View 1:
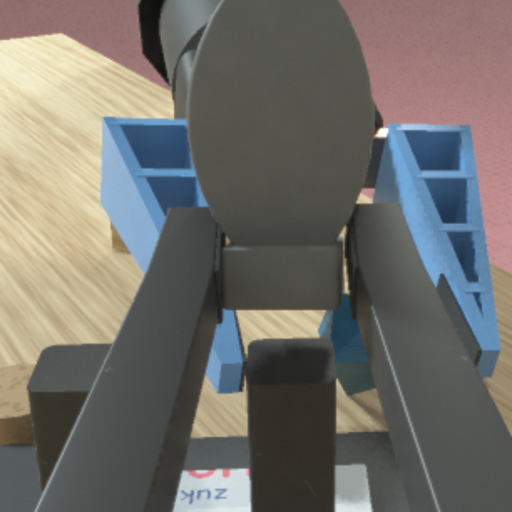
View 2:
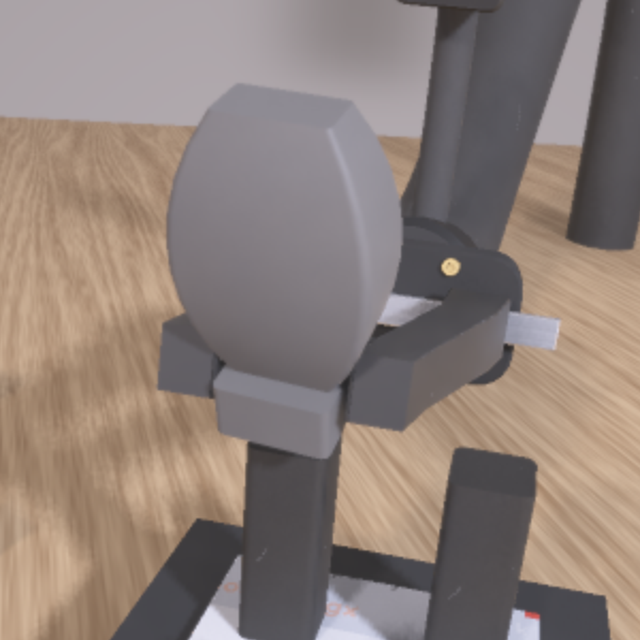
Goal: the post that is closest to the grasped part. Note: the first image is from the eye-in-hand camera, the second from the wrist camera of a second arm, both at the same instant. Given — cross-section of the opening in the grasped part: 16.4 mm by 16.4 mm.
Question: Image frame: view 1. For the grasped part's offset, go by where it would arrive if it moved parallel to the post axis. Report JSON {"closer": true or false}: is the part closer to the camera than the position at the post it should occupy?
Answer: {"closer": false}
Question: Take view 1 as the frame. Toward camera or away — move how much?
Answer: 6.5 mm toward the camera.
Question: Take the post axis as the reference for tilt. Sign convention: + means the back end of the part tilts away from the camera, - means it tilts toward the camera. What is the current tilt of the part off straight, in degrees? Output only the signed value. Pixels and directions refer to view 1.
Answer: +18
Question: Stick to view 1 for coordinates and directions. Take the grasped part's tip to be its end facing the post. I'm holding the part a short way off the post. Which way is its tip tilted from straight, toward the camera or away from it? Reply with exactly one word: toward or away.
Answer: toward
